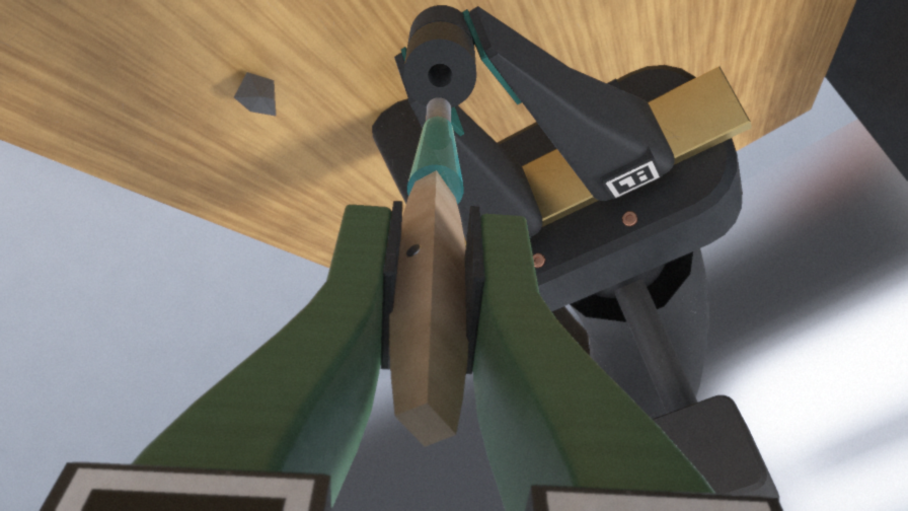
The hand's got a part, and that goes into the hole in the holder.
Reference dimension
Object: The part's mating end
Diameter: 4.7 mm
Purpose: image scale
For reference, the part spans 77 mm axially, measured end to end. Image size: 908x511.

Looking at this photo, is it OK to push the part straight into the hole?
Yes. It's lined up and straight, so push it straight in.
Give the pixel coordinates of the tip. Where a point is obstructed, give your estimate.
(438, 106)
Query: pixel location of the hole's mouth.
(440, 75)
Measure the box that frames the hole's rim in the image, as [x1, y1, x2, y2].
[427, 63, 452, 87]
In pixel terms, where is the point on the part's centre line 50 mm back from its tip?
(432, 264)
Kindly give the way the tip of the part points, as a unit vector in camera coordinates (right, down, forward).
[0.00, -0.60, 0.80]
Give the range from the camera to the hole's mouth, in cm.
14.7 cm
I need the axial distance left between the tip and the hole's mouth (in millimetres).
15.2 mm
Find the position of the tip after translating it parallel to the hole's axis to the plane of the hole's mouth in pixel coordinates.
(440, 76)
